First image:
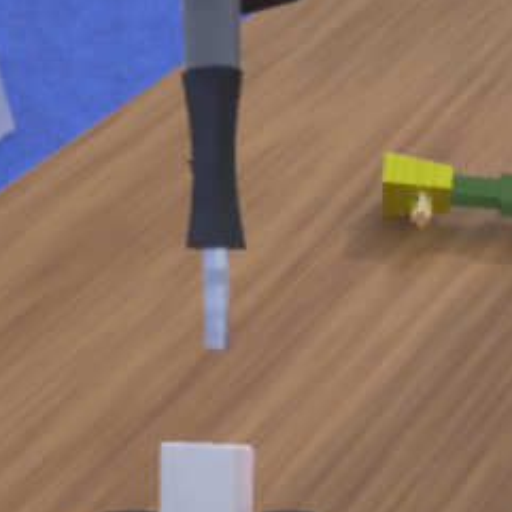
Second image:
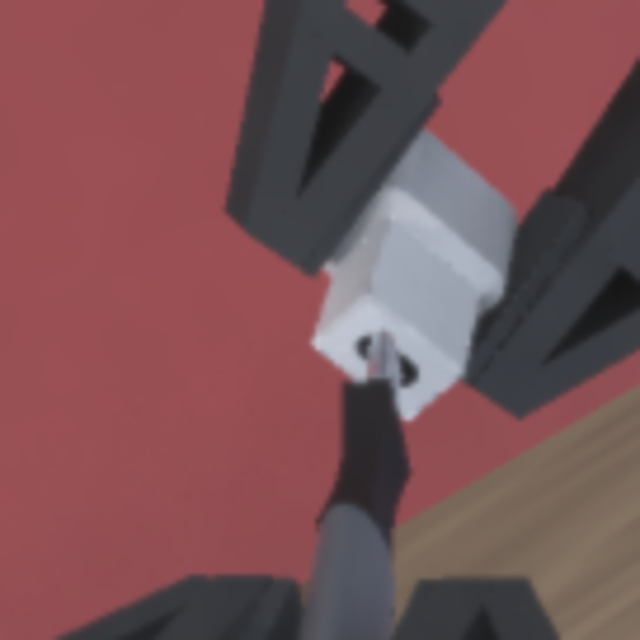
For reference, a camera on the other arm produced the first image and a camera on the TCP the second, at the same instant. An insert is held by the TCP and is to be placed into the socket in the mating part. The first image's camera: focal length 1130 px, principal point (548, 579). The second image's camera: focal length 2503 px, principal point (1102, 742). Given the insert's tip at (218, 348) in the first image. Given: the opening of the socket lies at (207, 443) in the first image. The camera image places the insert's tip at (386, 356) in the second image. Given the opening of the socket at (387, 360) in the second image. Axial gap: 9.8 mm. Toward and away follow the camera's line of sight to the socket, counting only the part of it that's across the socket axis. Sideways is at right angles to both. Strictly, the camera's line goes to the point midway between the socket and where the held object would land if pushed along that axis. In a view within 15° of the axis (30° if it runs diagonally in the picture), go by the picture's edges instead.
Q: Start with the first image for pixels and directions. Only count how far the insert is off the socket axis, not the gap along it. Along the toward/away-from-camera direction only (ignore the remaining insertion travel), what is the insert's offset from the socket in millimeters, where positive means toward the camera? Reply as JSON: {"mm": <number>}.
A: {"mm": 6}
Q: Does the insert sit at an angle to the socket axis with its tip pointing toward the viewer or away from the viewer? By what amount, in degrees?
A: 7° away
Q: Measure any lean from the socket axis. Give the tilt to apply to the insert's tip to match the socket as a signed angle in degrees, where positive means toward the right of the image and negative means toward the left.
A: -2°
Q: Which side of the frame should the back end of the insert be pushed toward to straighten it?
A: Right
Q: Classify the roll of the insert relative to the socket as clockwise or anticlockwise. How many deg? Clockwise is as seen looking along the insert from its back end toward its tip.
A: 39° clockwise
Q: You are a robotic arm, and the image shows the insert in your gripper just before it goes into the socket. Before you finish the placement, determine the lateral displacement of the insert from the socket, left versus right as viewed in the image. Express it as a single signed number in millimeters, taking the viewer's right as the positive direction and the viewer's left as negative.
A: +1 mm
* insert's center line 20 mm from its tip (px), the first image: (213, 144)
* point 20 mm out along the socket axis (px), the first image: (209, 256)
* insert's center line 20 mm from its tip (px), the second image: (365, 509)
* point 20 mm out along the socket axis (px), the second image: (343, 528)
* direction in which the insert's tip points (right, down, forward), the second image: [-0.17, -0.56, 0.81]
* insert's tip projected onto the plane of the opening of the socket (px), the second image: (406, 280)
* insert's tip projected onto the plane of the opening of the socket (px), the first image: (217, 443)
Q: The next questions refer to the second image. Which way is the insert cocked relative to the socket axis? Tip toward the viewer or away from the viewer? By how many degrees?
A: 6° away
